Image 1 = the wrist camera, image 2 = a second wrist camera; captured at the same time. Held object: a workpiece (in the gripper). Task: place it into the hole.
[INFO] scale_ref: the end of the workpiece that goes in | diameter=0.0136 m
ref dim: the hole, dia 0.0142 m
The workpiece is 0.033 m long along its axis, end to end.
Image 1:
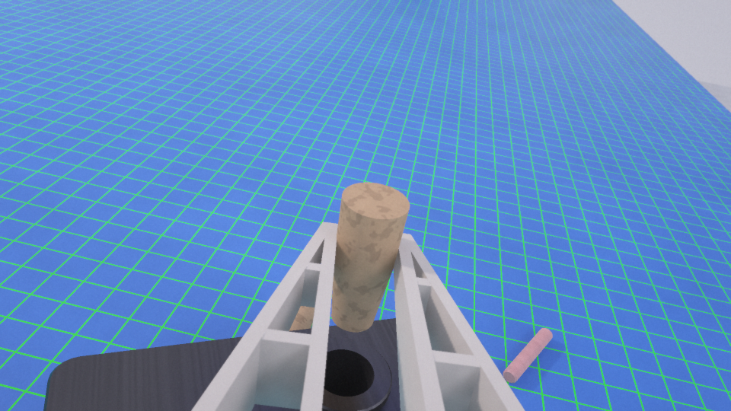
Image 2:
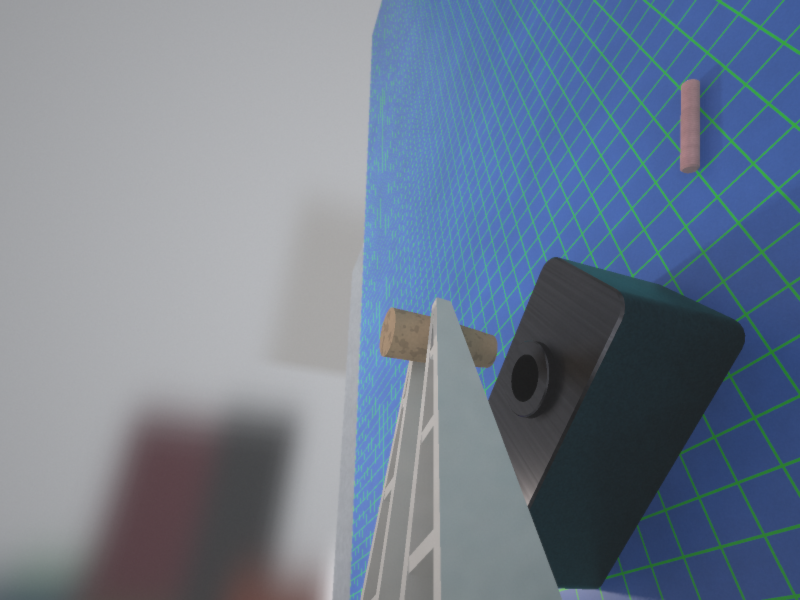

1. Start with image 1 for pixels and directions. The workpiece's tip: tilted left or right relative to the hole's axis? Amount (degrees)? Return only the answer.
0.0°
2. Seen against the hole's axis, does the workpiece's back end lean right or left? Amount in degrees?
0.0°
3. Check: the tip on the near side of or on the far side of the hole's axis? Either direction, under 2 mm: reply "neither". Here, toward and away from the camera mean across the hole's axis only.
Far side
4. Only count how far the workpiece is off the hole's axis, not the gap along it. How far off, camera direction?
8 mm too far from the camera.
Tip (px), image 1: (352, 316)
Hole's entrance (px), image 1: (344, 371)
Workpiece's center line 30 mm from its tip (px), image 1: (373, 212)
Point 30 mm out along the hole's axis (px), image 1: (365, 272)
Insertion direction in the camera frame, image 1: [-0.16, 0.84, 0.52]
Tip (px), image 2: (489, 351)
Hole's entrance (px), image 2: (524, 377)
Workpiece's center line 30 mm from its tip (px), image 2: (397, 333)
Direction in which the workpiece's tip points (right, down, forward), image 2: [0.94, 0.20, 0.27]
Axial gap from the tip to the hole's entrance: 1.0 cm
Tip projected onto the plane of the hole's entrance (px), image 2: (516, 356)
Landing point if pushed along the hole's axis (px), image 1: (346, 345)
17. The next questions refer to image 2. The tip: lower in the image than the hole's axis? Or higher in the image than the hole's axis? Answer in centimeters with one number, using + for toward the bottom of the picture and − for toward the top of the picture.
-0.6
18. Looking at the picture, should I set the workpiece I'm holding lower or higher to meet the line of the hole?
lower
